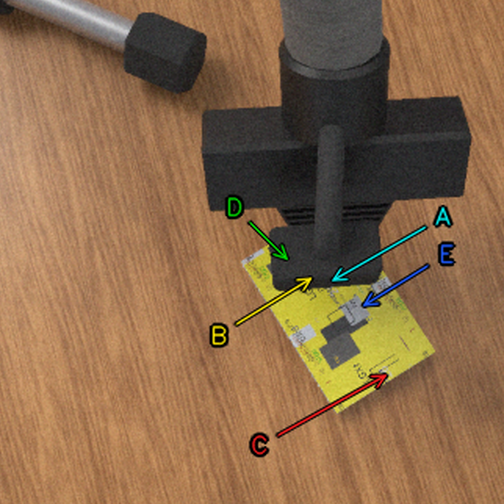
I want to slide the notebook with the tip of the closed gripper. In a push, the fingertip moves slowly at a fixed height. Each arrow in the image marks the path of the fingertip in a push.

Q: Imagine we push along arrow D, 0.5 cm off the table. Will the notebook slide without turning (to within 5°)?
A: Yes.
